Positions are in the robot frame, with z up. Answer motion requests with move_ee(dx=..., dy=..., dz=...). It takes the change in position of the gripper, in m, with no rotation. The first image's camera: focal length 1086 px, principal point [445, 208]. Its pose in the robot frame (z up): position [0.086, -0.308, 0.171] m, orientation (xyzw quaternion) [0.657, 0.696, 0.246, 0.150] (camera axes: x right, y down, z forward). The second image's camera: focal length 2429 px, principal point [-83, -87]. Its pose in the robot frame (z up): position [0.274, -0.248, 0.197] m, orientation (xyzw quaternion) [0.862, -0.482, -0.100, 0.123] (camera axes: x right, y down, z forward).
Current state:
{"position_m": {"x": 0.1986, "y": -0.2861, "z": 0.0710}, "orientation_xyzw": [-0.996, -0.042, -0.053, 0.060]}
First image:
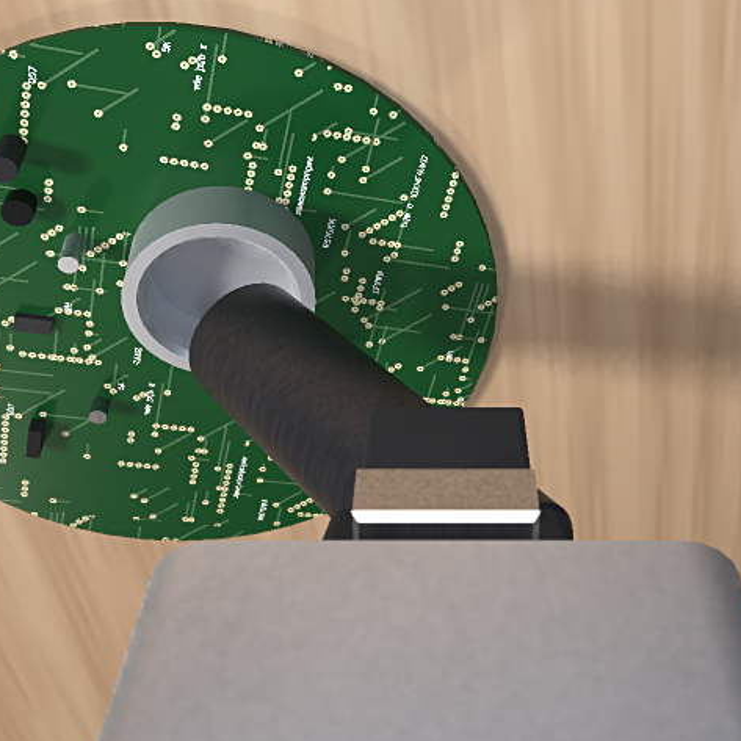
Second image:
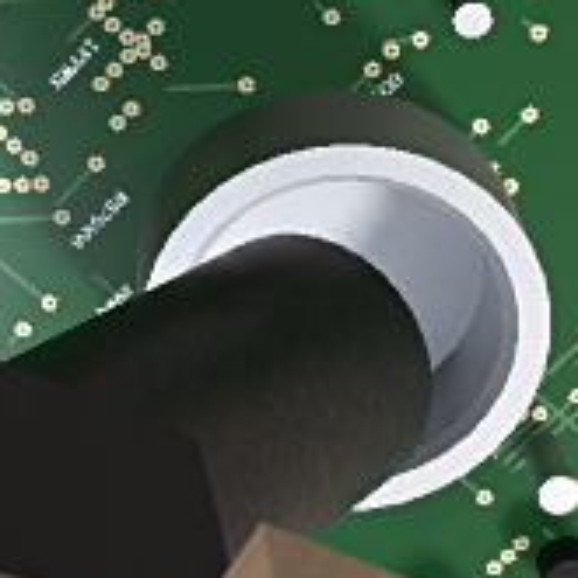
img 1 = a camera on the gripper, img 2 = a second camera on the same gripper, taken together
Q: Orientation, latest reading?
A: [-0.996, -0.042, -0.053, 0.060]
